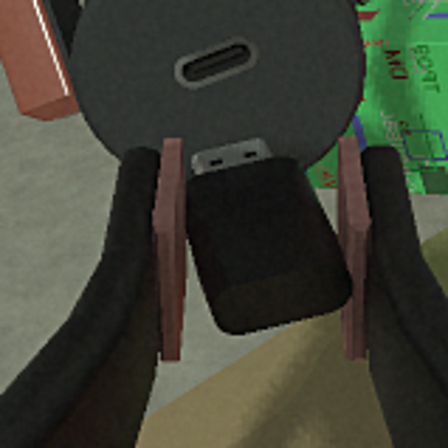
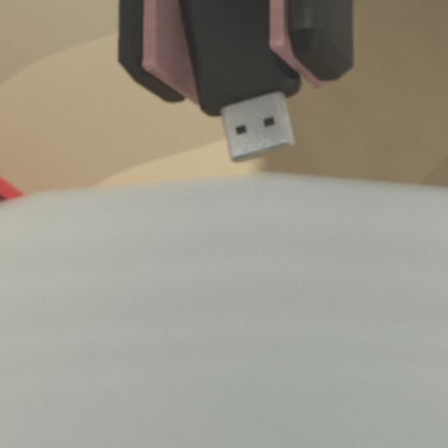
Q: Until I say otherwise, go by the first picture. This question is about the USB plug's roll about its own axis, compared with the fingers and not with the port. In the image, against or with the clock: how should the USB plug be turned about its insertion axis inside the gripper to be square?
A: with the clock
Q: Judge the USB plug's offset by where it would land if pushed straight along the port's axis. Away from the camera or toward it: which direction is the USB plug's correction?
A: Toward the camera.
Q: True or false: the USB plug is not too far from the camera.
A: False
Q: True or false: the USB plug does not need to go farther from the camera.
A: True
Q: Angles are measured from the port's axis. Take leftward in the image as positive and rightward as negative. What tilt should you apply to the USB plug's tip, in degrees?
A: -10°
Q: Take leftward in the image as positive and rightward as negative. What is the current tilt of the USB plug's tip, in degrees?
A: 10°
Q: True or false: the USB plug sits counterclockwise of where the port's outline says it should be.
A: False.
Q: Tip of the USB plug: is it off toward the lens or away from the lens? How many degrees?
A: Away from the lens, 5°
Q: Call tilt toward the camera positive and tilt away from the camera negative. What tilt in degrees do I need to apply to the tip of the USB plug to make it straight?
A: +5°
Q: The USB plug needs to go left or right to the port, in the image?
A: Left
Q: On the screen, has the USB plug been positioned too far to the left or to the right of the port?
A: It has been positioned too far to the right.
